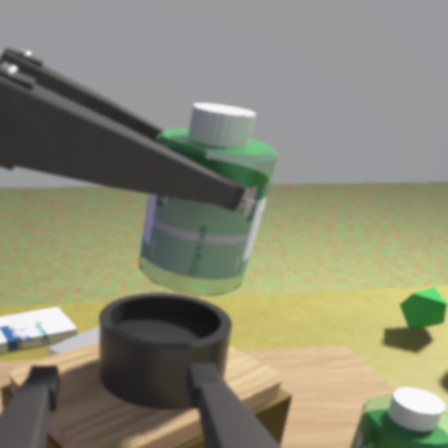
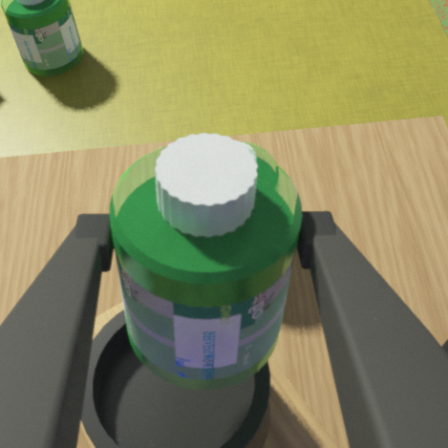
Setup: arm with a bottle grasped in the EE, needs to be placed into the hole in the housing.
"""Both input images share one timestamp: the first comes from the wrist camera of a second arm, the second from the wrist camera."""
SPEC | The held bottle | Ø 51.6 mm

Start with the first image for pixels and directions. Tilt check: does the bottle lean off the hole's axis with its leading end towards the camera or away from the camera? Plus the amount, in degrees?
4 degrees away
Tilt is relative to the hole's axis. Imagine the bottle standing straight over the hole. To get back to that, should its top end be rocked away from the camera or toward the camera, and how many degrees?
Away from the camera, 4 degrees.
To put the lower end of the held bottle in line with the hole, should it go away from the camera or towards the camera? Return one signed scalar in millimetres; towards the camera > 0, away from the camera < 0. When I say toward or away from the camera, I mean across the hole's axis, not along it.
-11.7
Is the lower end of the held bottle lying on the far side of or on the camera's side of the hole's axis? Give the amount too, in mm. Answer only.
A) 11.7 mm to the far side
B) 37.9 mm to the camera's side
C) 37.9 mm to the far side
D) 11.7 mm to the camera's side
D
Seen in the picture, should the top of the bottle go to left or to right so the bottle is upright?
left
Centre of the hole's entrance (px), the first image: [165, 317]
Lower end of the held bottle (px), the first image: [189, 273]
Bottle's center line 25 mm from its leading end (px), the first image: [200, 224]
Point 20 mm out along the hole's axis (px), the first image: [167, 282]
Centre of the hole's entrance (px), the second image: [172, 378]
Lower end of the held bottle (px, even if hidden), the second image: [203, 321]
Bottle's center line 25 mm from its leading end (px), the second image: [204, 278]
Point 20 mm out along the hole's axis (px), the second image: [166, 356]
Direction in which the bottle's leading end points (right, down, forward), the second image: [0.00, 0.67, 0.75]
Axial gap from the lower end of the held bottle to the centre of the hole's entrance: 29.7 mm
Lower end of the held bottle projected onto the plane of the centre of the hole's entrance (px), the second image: [209, 356]
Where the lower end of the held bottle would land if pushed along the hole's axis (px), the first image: [184, 328]
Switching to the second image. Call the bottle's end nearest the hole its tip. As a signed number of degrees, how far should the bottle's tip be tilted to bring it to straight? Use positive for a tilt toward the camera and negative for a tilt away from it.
-4°
